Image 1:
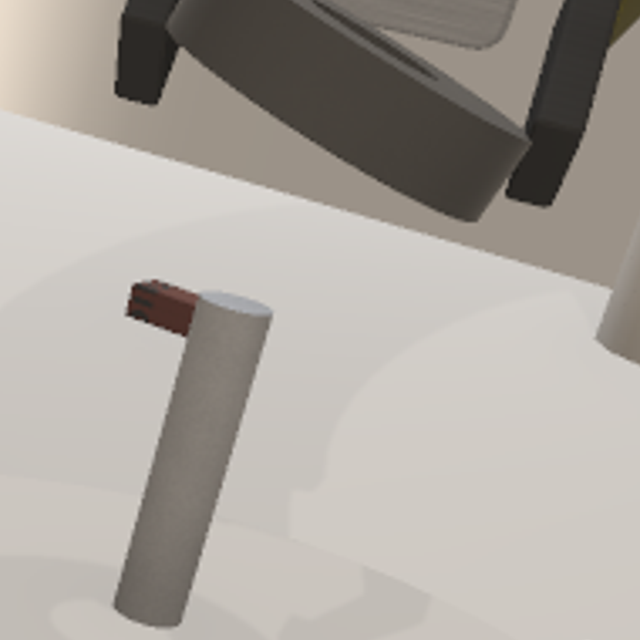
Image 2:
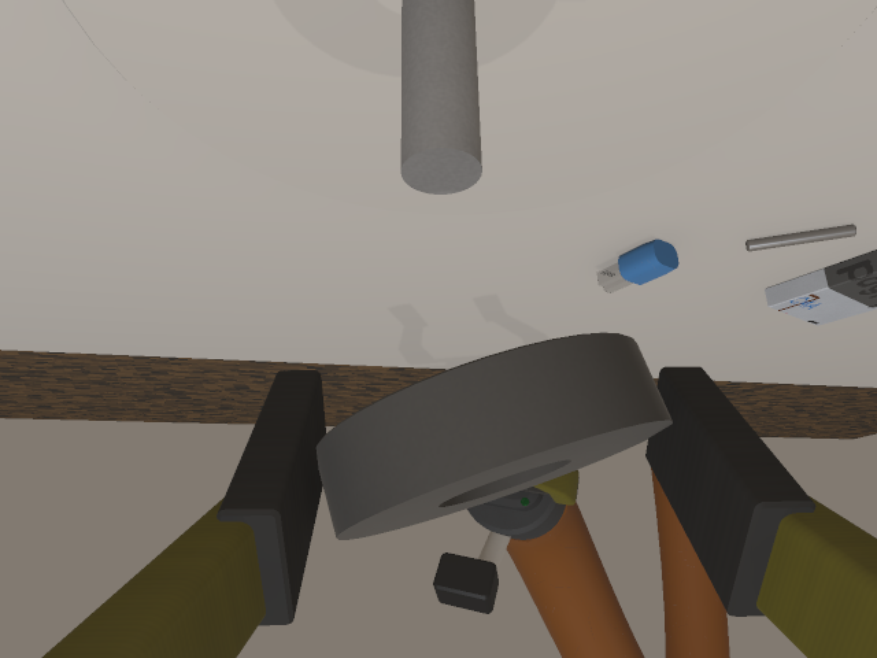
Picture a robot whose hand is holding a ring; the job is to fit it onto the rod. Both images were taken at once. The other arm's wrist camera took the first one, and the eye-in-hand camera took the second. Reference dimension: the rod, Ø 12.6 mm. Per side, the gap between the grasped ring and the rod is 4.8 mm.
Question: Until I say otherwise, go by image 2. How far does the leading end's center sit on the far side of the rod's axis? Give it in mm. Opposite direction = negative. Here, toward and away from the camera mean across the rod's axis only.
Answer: 19
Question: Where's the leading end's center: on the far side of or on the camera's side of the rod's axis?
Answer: Far side
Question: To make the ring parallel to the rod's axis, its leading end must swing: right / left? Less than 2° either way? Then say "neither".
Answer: Right
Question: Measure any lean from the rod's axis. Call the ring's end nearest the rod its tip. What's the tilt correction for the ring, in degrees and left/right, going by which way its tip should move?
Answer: 17° right
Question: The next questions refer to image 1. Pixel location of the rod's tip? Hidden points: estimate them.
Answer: (236, 302)
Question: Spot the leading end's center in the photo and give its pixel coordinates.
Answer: (321, 122)
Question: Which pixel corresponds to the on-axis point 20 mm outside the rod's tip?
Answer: (271, 182)
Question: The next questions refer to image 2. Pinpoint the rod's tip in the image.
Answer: (441, 172)
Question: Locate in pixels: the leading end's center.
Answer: (477, 405)
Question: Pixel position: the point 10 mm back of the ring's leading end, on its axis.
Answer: (497, 463)
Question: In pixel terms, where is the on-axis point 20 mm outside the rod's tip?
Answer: (443, 290)
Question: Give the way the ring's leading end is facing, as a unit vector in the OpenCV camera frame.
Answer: [-0.31, -0.89, 0.33]
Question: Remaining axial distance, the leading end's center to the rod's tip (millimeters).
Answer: 33 mm
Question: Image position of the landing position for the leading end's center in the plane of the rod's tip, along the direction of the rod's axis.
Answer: (470, 230)
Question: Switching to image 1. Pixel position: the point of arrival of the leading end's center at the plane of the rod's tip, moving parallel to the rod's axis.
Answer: (258, 334)
